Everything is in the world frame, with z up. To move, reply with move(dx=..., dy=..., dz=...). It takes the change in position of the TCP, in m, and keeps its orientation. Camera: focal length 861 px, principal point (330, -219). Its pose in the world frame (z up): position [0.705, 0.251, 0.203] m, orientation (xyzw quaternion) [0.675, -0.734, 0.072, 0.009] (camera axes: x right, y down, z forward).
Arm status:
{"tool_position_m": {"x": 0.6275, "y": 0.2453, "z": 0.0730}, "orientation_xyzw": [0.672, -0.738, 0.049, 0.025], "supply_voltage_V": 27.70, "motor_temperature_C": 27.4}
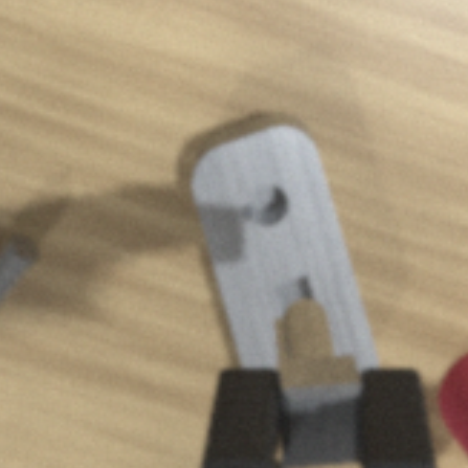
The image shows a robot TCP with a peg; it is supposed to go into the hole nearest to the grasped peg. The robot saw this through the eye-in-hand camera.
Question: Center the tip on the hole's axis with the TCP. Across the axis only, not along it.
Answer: move(dx=0.0026, dy=0.0040, dz=0.0000)
